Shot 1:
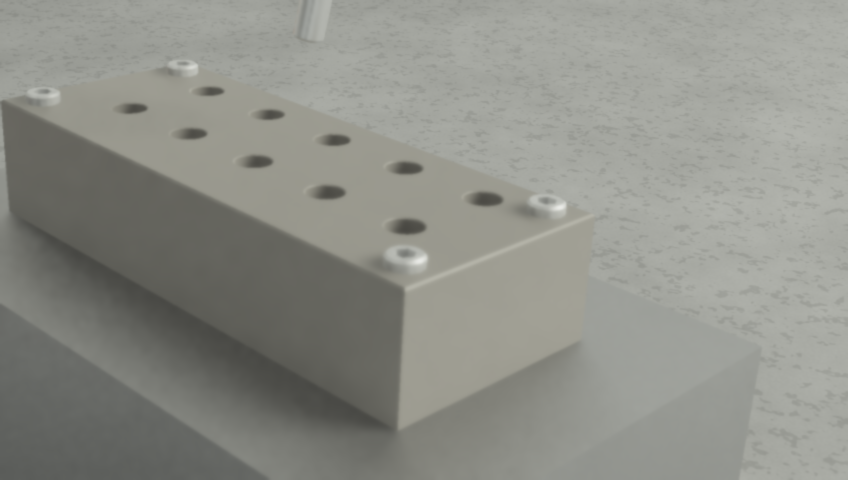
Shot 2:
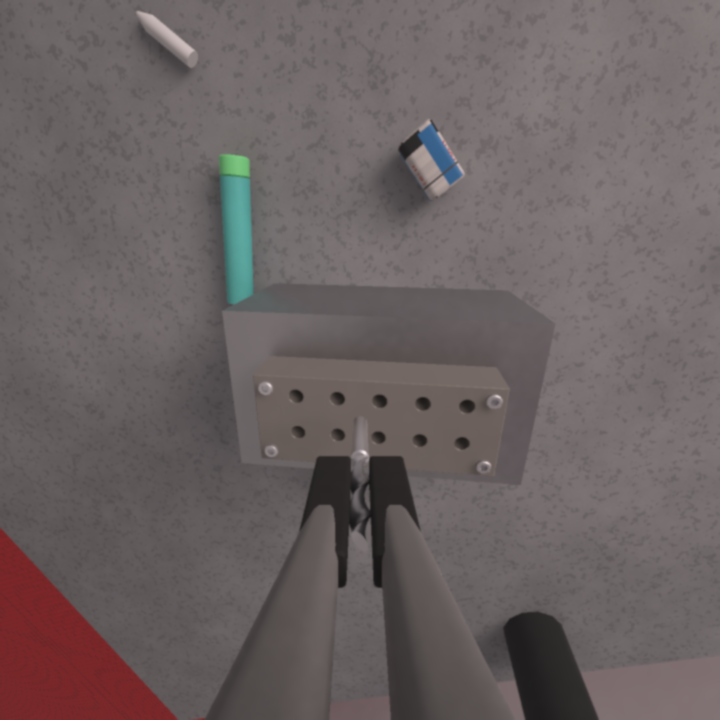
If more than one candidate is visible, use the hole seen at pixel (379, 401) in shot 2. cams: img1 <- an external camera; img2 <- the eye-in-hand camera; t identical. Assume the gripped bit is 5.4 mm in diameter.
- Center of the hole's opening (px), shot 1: (332, 139)
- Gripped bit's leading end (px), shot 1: (307, 39)
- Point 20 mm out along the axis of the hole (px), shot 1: (335, 27)
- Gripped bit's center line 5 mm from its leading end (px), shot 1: (313, 11)
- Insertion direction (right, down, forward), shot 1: [-0.05, 0.92, 0.40]
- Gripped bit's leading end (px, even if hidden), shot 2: (359, 422)
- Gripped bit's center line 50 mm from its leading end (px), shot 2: (359, 502)
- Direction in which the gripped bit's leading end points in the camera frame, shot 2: [0.00, -0.22, 0.98]
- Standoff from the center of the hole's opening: 16.7 mm
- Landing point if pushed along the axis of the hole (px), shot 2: (364, 401)
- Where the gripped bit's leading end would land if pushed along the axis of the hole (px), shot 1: (305, 130)
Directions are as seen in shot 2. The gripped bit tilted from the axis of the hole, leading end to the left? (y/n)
Yes
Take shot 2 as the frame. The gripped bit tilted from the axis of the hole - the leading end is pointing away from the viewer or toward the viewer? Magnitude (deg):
Away, 10°
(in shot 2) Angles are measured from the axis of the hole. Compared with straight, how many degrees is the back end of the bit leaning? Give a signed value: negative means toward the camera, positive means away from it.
-10°
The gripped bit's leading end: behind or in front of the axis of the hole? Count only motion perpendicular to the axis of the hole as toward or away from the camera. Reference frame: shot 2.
Behind
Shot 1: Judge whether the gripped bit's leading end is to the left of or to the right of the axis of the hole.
Left
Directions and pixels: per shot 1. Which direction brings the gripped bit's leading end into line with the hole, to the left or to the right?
Right
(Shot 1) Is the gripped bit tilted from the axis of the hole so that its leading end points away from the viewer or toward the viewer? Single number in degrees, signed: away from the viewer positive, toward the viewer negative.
-2
